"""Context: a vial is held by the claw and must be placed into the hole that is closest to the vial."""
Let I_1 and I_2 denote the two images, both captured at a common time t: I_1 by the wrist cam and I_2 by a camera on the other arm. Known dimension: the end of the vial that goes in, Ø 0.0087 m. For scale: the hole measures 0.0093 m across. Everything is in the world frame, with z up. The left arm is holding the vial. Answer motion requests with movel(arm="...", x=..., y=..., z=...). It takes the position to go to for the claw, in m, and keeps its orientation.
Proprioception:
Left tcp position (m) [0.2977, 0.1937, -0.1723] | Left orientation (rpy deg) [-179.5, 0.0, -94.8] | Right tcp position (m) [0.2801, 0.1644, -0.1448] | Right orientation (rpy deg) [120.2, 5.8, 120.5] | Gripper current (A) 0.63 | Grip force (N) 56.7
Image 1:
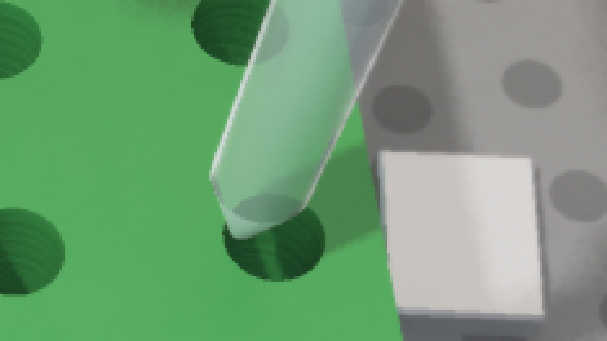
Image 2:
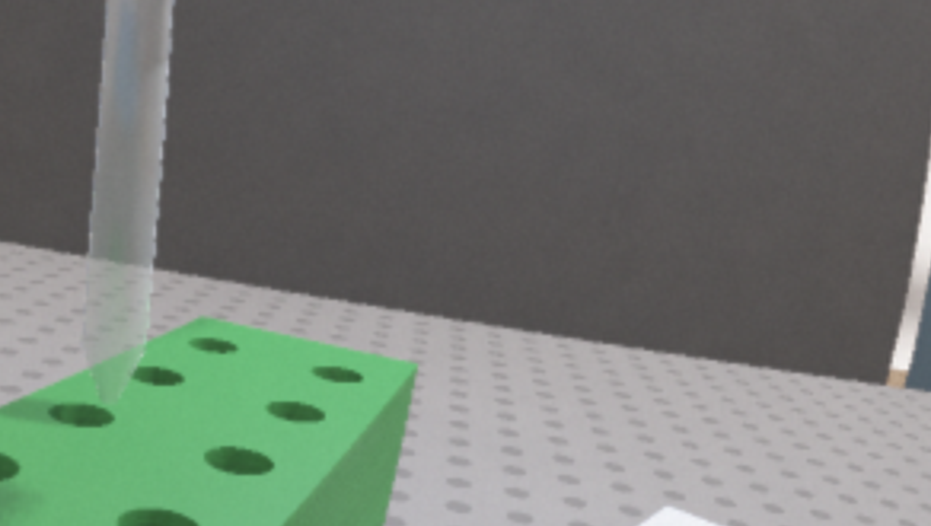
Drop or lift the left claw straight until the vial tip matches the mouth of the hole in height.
movel(arm="left", x=0.2977, y=0.1937, z=-0.1751)
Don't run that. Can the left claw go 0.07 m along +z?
movel(arm="left", x=0.2977, y=0.1937, z=-0.1023)
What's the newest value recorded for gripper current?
0.63 A
